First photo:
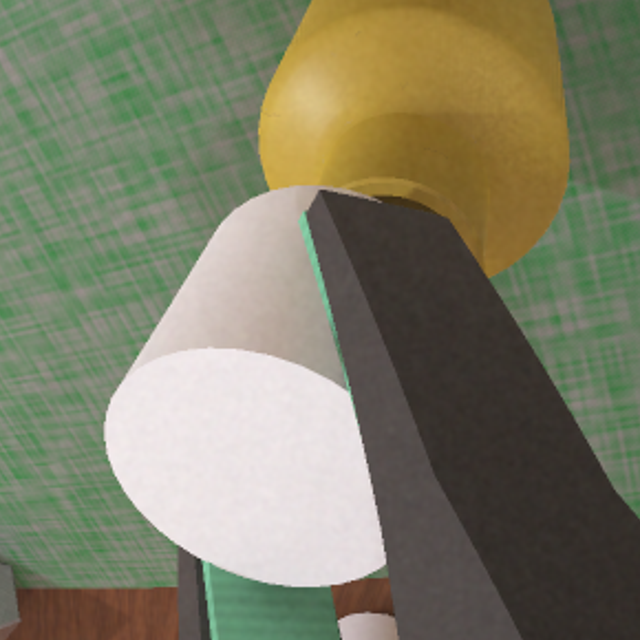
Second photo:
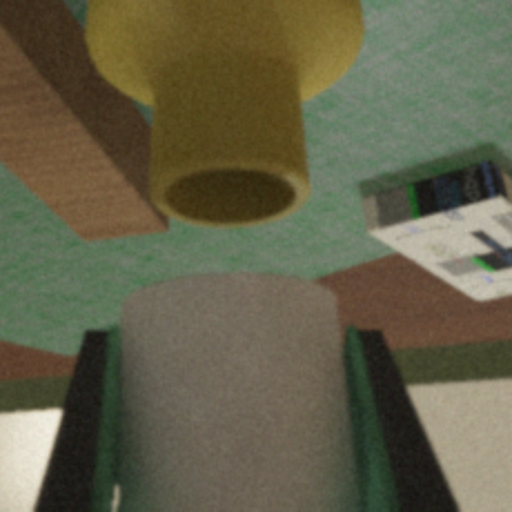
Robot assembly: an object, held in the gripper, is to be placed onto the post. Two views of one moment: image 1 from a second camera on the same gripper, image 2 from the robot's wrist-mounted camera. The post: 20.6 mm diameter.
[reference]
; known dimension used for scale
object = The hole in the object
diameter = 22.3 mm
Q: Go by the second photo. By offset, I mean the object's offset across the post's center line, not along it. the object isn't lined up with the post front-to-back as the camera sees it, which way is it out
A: back, away from the camera
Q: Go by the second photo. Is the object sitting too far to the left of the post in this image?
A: Yes
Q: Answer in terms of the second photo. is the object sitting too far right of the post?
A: no
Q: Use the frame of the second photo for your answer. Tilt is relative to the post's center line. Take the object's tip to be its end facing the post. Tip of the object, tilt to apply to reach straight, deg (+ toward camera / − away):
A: -3.1°
